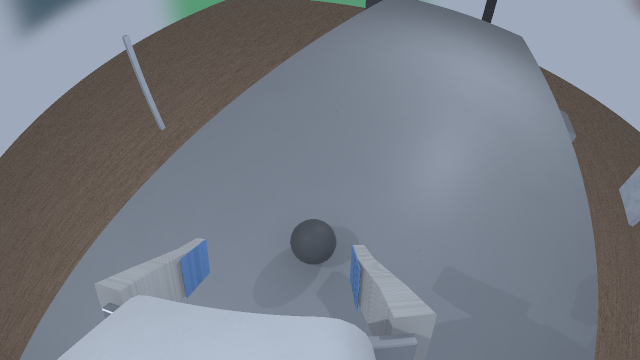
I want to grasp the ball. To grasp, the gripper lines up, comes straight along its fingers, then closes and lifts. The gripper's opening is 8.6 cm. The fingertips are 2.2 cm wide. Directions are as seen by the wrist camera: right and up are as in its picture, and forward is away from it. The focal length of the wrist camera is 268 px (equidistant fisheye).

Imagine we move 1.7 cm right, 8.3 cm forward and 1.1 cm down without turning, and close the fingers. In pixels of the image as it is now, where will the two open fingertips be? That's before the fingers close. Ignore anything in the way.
(262, 243) and (358, 245)

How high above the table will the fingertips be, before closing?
3.2 cm

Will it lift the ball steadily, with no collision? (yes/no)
no

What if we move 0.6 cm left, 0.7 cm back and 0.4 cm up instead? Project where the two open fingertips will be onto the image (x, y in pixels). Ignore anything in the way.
(193, 251) and (340, 259)

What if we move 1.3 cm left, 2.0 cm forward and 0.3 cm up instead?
(202, 242) and (327, 248)

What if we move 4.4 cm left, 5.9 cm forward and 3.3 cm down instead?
(192, 270) and (287, 278)

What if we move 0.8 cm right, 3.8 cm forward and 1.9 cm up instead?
(237, 217) and (356, 220)

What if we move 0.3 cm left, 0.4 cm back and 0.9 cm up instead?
(199, 243) and (345, 250)

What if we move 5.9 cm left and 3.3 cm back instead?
(104, 259) and (234, 281)

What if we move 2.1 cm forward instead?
(220, 247) and (347, 253)

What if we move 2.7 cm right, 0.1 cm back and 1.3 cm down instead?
(250, 280) and (394, 282)
